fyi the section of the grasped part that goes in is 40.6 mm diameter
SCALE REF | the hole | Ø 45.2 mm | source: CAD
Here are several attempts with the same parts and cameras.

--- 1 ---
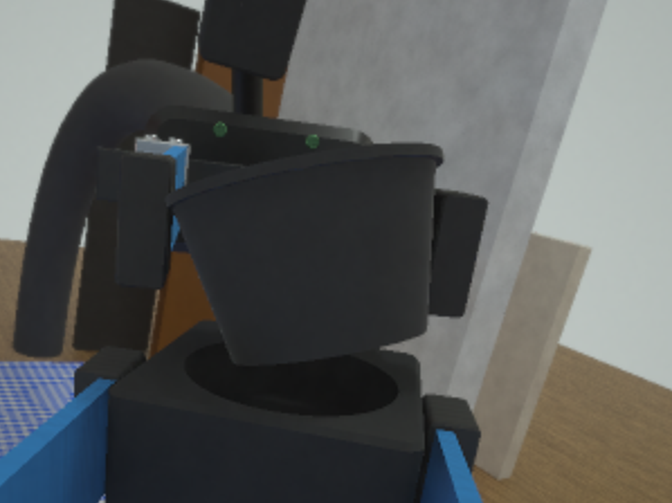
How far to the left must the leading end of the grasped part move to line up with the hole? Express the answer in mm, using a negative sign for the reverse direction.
6.8

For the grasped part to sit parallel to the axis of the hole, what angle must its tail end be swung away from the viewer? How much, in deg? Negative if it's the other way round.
-10

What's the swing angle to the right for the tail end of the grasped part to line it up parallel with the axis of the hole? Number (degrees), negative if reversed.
17
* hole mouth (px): (291, 372)
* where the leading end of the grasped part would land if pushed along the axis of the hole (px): (323, 376)

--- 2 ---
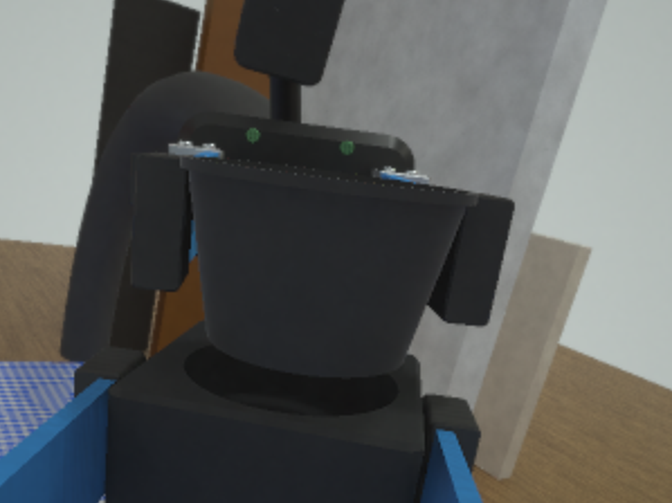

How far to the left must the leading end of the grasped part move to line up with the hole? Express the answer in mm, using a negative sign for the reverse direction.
2.0

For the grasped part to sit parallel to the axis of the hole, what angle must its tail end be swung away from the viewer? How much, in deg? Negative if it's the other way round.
0

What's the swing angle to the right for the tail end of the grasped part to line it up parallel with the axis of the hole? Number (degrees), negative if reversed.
0
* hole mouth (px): (291, 372)
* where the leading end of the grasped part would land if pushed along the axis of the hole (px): (301, 375)

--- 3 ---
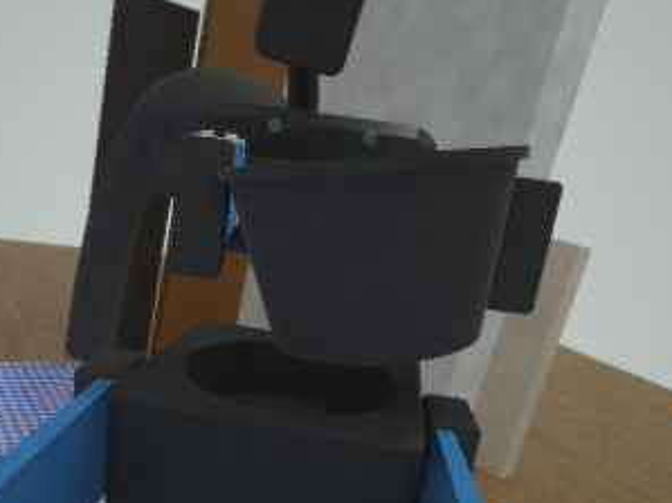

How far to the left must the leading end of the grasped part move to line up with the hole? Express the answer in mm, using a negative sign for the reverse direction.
15.6

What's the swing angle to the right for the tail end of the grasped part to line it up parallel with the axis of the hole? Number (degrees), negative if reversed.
11
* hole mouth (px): (291, 372)
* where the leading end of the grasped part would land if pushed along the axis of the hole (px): (365, 387)

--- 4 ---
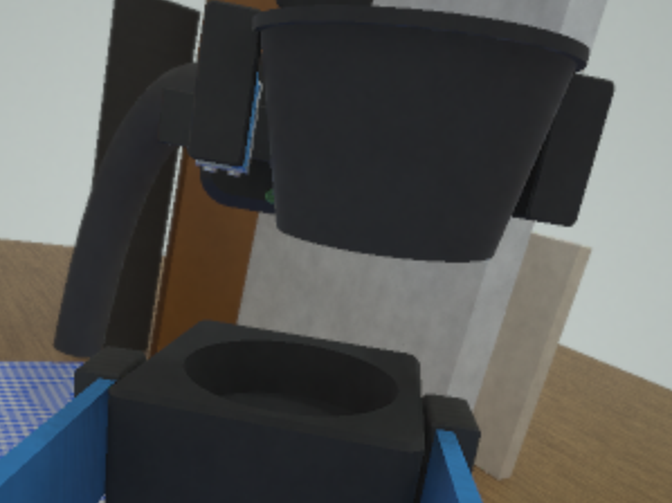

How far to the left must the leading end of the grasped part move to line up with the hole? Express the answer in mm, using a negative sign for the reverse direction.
14.0

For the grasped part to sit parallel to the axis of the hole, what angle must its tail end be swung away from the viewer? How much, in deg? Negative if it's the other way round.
2

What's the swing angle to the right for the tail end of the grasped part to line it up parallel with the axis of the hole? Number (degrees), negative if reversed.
0
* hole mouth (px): (291, 372)
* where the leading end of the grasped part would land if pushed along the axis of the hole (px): (357, 389)

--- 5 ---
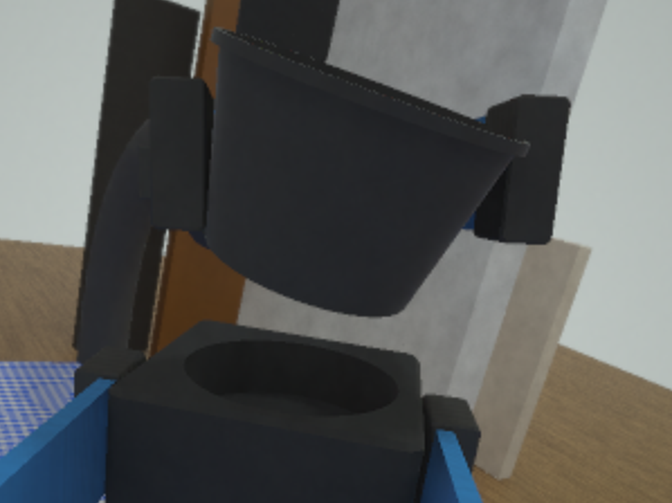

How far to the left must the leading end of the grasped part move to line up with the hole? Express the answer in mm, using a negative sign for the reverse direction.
0.3

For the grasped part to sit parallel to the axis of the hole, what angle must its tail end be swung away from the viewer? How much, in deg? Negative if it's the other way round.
8

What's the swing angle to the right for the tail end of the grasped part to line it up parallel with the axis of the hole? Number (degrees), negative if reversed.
-12
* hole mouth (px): (291, 372)
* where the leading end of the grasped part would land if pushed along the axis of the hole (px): (292, 380)

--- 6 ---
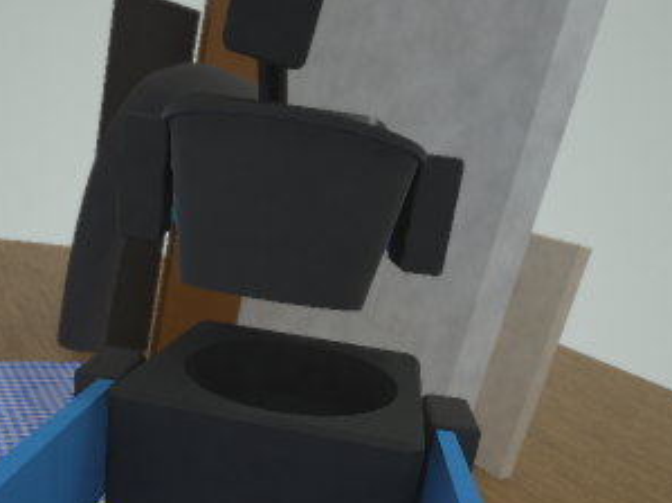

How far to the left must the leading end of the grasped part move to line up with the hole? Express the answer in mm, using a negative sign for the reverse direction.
-6.5

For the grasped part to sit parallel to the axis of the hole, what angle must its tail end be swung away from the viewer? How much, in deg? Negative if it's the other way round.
-9

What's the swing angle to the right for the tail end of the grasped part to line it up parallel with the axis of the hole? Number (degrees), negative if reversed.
-2
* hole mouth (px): (291, 372)
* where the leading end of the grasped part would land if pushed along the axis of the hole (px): (264, 352)

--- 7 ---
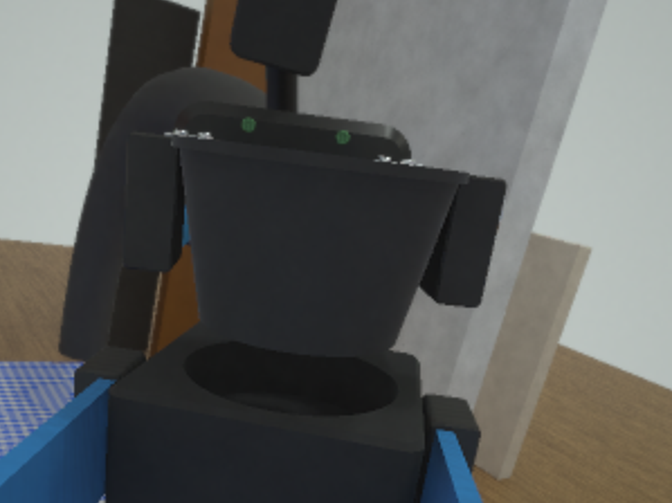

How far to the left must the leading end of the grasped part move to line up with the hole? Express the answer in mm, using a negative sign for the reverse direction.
0.0

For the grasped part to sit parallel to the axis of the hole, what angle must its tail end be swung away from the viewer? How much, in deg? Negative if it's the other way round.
0

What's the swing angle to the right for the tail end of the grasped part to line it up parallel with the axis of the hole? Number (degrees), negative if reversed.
0
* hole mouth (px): (291, 372)
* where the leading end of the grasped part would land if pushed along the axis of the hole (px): (291, 372)

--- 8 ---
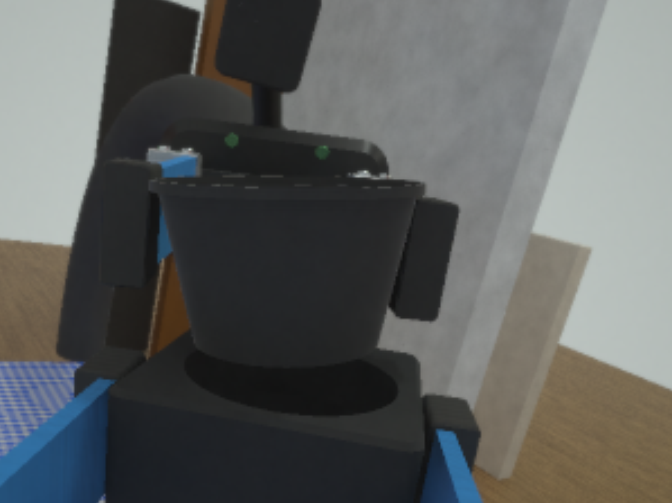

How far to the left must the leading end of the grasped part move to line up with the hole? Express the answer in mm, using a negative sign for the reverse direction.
-2.2

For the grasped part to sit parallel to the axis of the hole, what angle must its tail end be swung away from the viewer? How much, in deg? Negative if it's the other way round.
0

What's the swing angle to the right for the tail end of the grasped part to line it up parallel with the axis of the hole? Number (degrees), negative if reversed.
6
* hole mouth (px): (291, 372)
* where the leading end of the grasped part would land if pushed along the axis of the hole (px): (283, 358)
